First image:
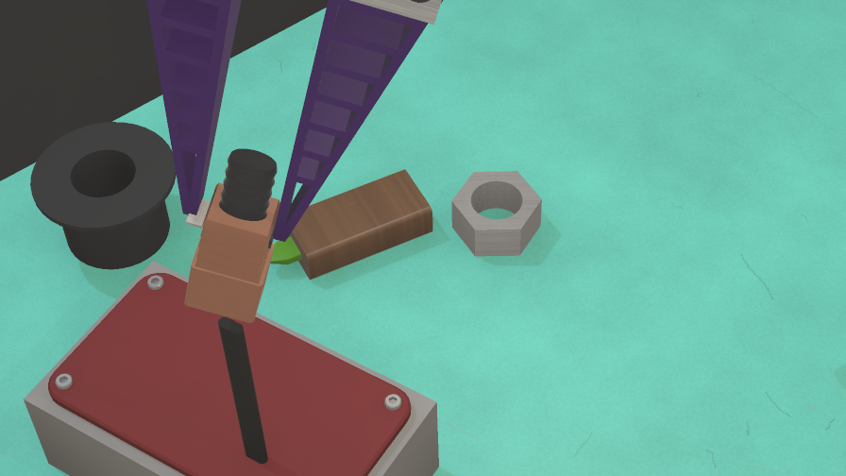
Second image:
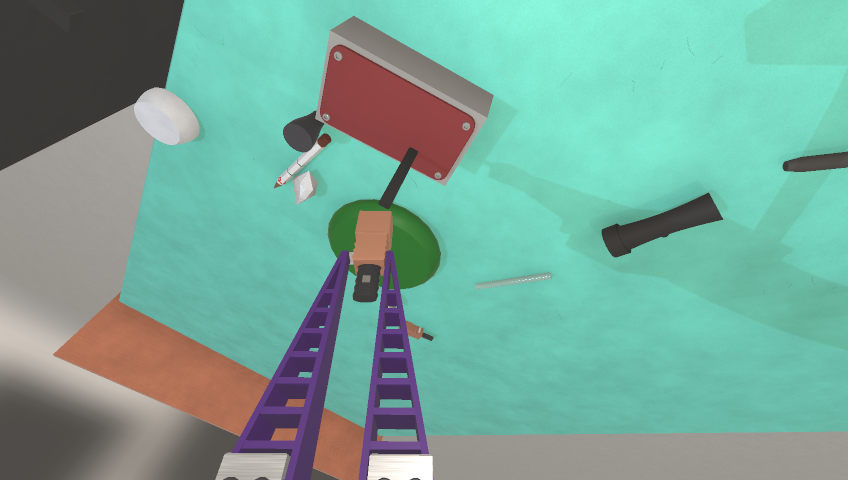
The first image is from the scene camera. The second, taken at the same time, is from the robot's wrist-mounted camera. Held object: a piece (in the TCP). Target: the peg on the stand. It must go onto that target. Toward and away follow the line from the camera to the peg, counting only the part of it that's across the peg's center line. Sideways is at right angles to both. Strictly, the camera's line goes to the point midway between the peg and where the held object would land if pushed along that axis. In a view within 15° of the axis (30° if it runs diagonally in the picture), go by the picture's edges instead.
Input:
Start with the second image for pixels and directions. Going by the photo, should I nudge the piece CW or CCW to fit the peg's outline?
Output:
Nudge it 22.2° CW.
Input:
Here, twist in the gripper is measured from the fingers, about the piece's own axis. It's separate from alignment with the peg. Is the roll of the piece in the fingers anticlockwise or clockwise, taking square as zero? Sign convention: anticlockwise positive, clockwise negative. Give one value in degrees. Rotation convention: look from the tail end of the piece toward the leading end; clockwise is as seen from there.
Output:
0.0
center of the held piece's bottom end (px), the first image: (225, 293)
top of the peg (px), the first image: (230, 325)
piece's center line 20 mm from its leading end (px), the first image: (235, 242)
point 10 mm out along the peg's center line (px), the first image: (225, 299)
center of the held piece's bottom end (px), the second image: (376, 219)
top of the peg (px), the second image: (384, 205)
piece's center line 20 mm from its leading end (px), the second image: (372, 248)
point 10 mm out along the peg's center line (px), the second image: (377, 217)
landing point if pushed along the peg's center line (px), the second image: (384, 205)
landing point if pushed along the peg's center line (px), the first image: (231, 325)
